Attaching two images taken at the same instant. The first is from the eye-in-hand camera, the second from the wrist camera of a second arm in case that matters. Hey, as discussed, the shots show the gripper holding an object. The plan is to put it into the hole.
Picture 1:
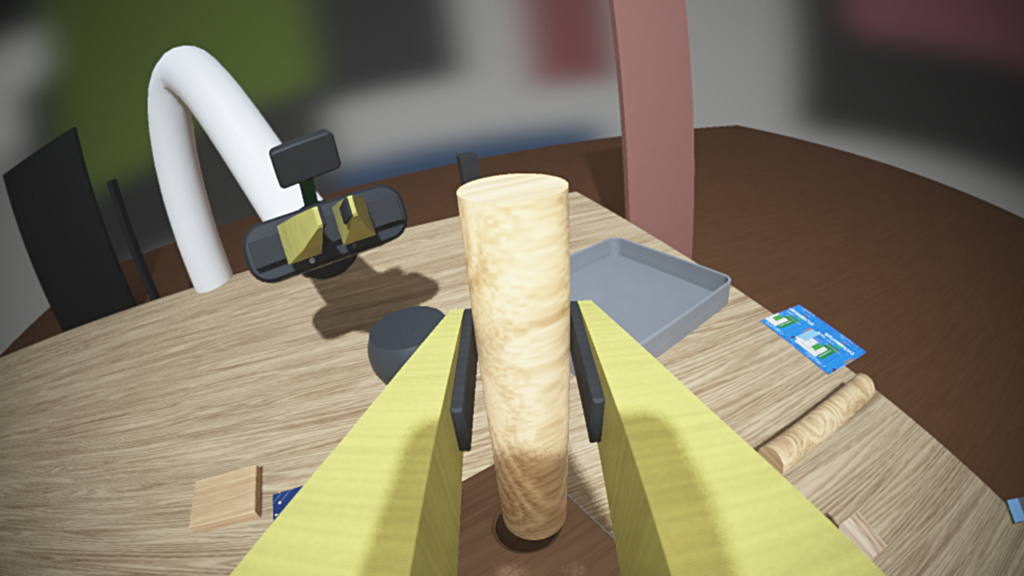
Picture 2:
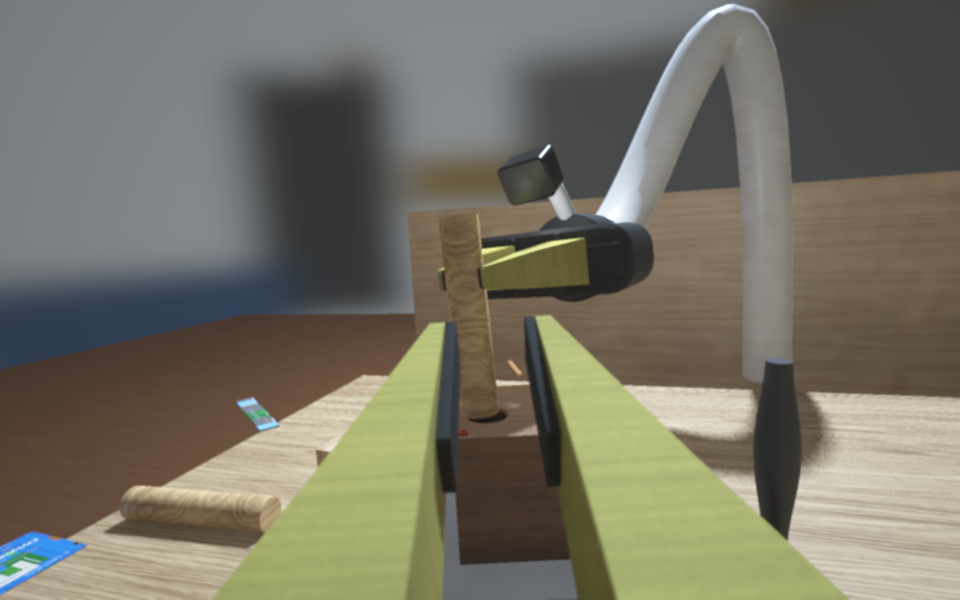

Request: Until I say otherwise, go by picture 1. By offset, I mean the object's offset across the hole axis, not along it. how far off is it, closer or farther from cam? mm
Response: farther, 2 mm

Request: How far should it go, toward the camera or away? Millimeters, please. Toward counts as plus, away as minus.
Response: +2 mm

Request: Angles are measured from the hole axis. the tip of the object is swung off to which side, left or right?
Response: left

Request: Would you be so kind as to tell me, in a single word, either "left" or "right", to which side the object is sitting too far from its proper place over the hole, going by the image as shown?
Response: right

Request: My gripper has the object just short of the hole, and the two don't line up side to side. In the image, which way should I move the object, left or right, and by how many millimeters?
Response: Left, 3 mm
